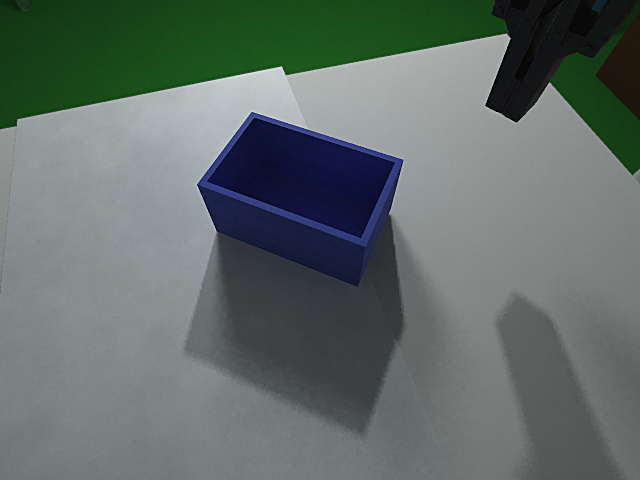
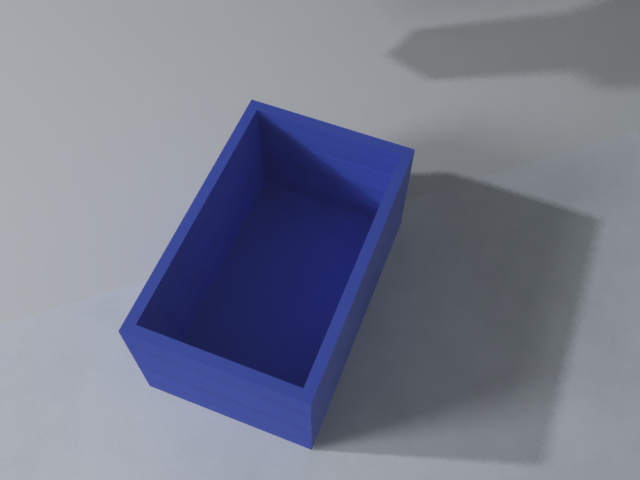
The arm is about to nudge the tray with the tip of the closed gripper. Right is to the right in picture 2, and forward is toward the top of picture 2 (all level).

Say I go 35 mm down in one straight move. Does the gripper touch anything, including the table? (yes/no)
no
